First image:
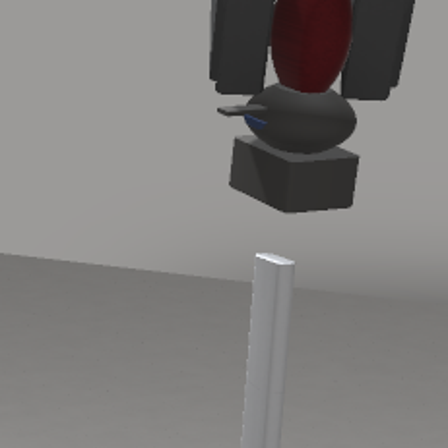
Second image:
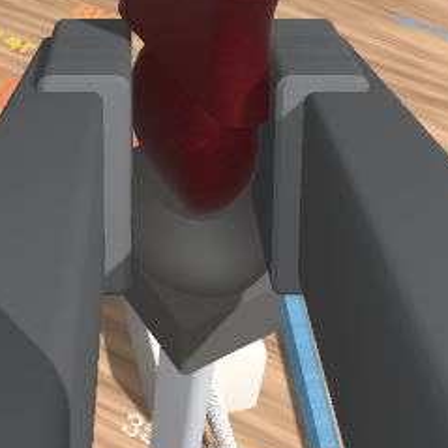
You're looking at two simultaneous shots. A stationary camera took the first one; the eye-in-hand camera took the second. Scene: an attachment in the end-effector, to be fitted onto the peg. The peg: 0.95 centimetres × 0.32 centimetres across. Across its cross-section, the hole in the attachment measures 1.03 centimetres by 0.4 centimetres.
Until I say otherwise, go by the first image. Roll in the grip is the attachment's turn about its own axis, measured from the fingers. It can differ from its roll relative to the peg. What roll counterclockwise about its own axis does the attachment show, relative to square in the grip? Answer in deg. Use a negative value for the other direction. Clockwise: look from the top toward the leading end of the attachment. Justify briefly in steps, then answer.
Across its leading end, its midline runs from [255, 199] to [322, 193]
Square in the fingers, that would run from [250, 194] to [328, 198]
So it's rolled about 30° counterclockwise
So: 30

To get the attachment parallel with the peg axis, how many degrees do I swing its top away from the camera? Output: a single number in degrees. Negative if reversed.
4

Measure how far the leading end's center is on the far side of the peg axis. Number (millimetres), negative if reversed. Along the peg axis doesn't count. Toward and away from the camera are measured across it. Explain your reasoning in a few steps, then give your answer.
The first image: leading end at [289, 196], peg at [275, 258]
The second image: leading end at [186, 292], peg at [193, 299]
Let g be the gap along the axis, d the offset away from the first image's camera, and s the offset to the right in the first image
s ≈ 1.5 mm
In the first image it looks 10.1 mm out along the axis: 0.98 g + 0.2 d = 10.1
In the second image it looks 0.6 mm out along the axis: 0.56 g - 0.82 d - 0.09 s = 0.6
Solving: g = 9.2 mm, d = 5.4 mm
So: 5.4

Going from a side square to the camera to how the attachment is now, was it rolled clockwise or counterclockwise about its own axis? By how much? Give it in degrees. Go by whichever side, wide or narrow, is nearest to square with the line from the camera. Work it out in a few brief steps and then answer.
Across its leading end, its midline runs from [255, 199] to [322, 193]
Square to the camera, that would run from [250, 194] to [328, 199]
So it's rolled about 32° counterclockwise
So: counterclockwise, 32°

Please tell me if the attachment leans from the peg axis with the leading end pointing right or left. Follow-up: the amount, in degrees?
left, 3°

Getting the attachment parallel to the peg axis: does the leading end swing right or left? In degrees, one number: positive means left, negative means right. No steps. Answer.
-3

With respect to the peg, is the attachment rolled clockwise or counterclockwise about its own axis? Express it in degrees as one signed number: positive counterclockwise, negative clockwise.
0
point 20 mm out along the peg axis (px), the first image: [284, 134]
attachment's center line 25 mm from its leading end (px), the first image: [309, 40]
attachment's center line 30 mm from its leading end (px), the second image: [193, 95]
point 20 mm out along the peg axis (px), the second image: [207, 194]
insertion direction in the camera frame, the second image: [-0.05, 0.67, 0.74]
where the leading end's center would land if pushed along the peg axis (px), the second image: [181, 337]
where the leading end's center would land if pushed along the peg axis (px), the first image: [284, 252]

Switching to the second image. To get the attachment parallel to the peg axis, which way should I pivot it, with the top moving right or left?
right

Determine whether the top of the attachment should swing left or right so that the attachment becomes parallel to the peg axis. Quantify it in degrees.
right, 3°

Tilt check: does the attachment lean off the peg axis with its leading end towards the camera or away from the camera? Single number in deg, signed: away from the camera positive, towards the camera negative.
-4

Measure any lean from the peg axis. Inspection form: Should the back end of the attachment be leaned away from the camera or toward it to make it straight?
The back end should be leaned 4° toward the camera.
